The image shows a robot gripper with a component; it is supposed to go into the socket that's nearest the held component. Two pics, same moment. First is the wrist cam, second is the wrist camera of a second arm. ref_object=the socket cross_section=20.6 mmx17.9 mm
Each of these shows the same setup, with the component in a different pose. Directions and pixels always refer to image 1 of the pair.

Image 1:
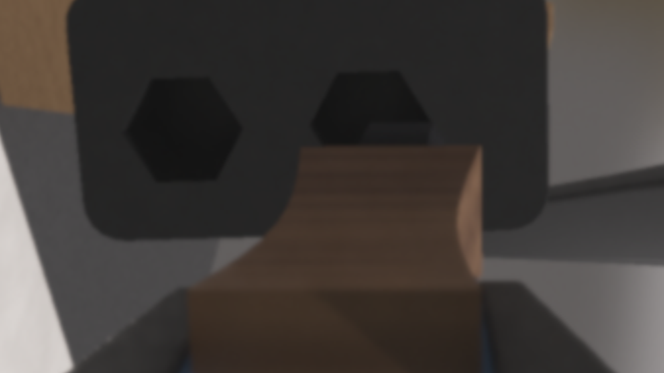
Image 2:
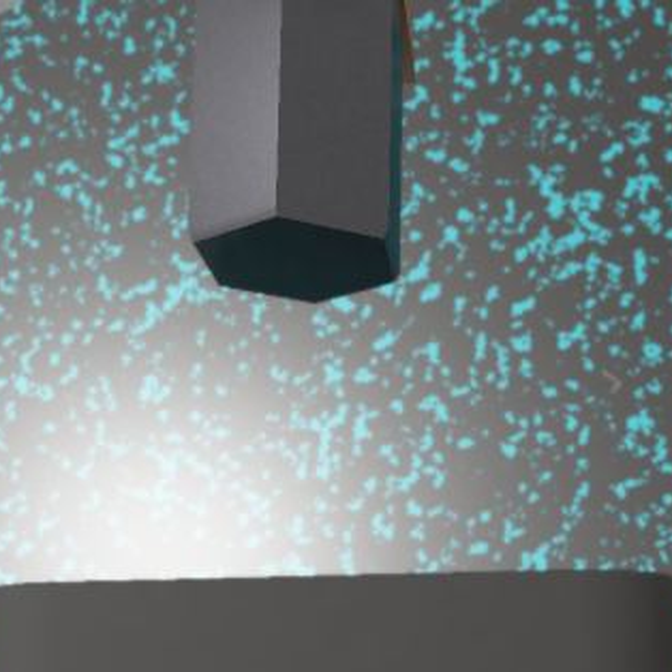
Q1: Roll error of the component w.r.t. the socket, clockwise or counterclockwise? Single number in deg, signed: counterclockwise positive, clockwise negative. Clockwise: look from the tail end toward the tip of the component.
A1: -1
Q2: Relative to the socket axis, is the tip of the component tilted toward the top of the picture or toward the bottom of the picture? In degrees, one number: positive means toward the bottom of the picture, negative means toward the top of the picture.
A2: 1
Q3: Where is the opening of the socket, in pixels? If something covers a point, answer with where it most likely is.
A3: (370, 124)
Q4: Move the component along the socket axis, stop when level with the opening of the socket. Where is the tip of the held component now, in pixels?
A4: (407, 134)

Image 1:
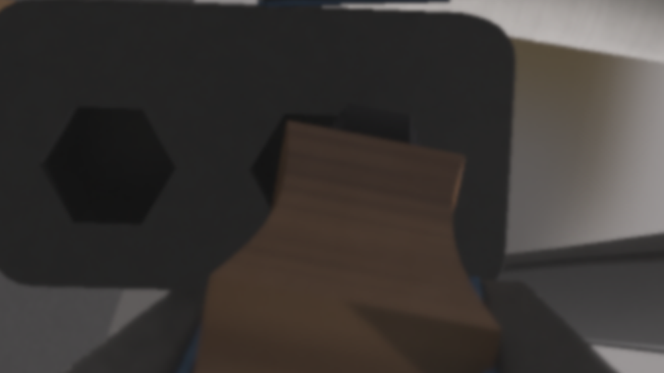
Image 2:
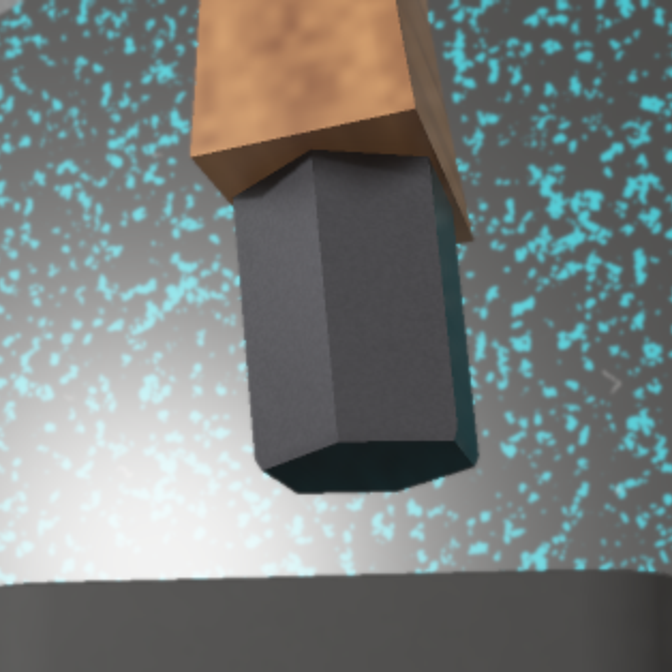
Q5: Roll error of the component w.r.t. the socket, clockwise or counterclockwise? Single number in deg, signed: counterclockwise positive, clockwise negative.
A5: -9
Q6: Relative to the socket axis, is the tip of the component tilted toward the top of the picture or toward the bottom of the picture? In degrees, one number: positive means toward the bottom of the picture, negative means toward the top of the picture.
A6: -5
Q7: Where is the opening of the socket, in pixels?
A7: (316, 172)
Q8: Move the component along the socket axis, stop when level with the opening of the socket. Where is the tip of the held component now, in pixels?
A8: (369, 148)

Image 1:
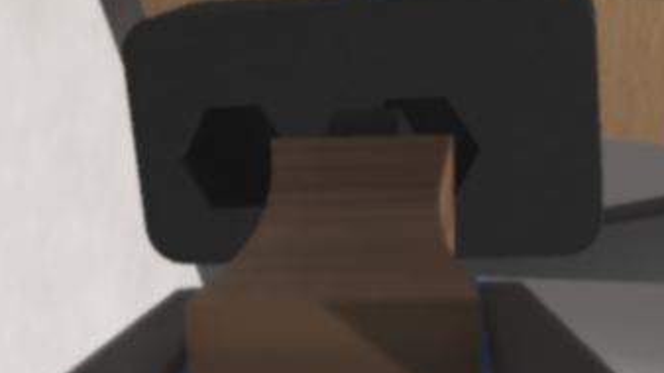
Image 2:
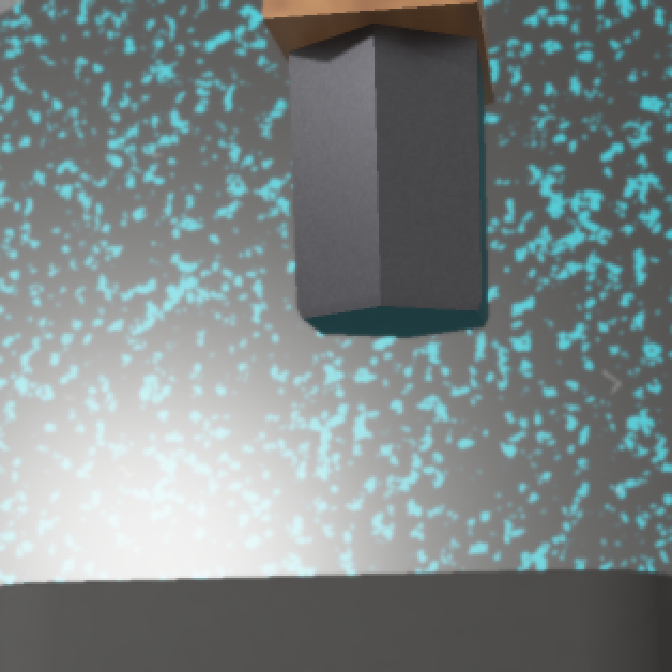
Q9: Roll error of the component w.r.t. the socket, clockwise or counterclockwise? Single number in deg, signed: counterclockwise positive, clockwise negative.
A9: -3
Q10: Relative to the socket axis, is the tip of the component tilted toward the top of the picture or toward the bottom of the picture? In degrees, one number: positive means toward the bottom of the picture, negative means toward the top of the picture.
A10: 1
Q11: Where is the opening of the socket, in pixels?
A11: (418, 150)
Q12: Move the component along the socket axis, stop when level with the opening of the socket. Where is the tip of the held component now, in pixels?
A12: (398, 120)

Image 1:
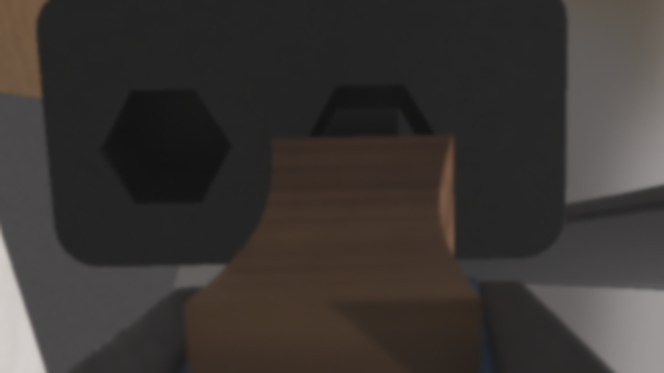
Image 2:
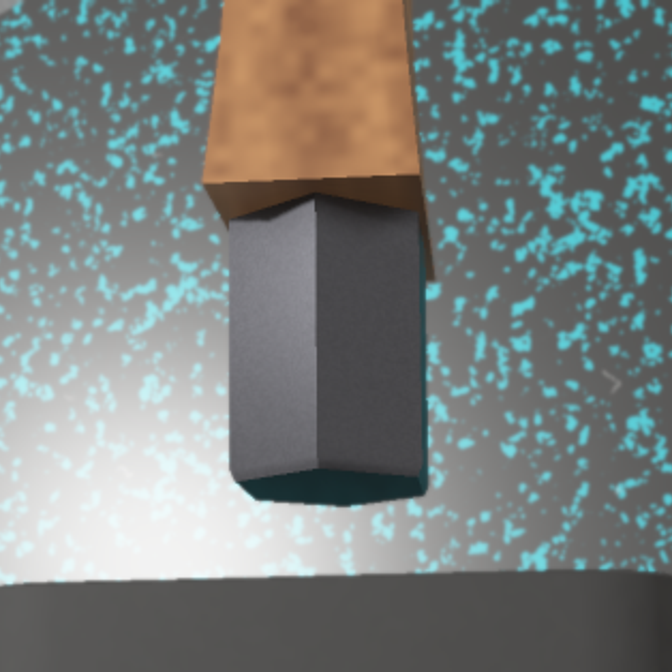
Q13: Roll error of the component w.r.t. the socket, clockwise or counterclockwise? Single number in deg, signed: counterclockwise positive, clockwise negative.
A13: 0
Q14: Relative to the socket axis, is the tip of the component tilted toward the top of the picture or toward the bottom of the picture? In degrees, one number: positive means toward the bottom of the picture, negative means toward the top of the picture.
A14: 0
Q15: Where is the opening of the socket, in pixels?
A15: (371, 142)
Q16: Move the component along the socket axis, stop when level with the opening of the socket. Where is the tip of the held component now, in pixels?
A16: (371, 142)

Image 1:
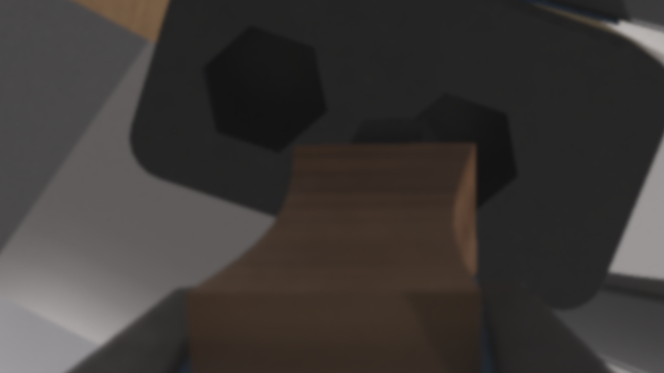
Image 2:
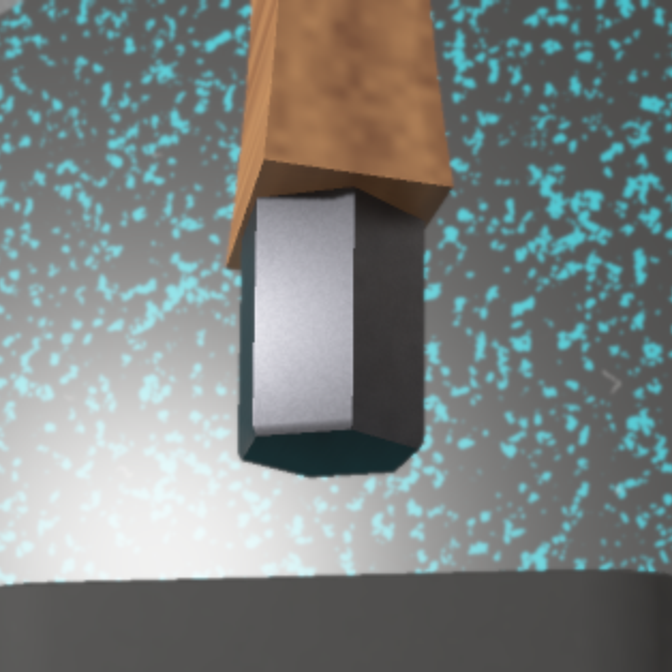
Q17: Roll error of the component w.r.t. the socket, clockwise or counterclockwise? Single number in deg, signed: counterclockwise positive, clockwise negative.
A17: 21
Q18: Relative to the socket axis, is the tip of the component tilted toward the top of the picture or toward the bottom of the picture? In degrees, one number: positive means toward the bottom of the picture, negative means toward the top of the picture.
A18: 2
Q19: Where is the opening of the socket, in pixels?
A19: (456, 155)
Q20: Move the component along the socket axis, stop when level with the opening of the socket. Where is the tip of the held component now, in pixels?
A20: (397, 145)

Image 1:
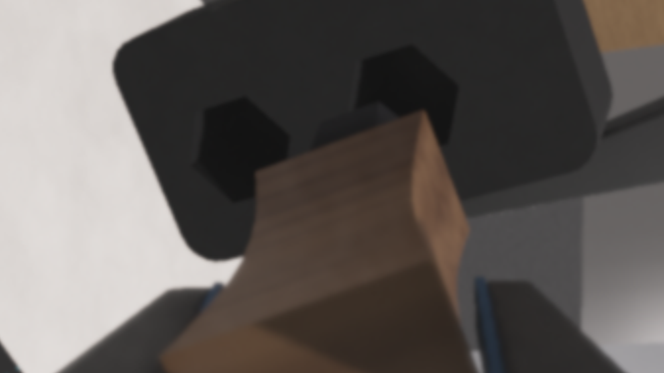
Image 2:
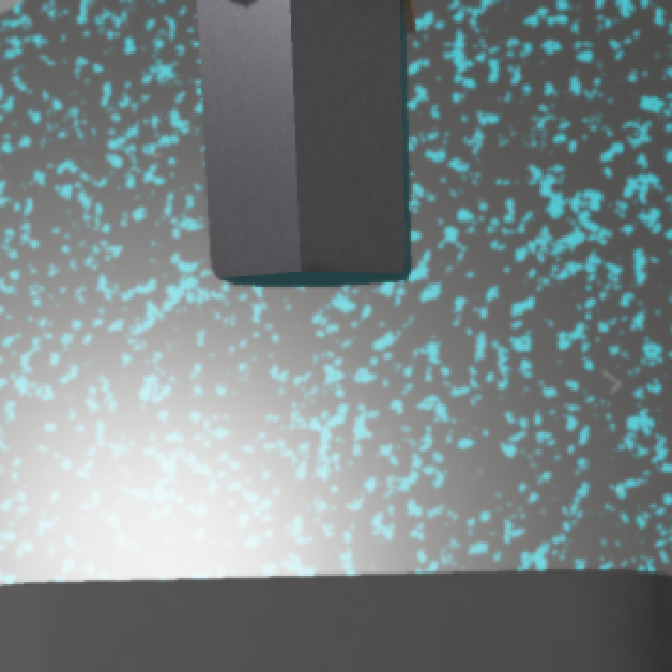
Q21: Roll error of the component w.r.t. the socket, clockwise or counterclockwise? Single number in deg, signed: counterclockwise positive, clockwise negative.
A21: 1
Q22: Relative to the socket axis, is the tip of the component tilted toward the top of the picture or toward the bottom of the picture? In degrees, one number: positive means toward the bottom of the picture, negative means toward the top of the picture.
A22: 6
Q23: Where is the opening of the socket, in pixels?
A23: (402, 102)
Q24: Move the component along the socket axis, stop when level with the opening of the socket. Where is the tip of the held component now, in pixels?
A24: (416, 104)
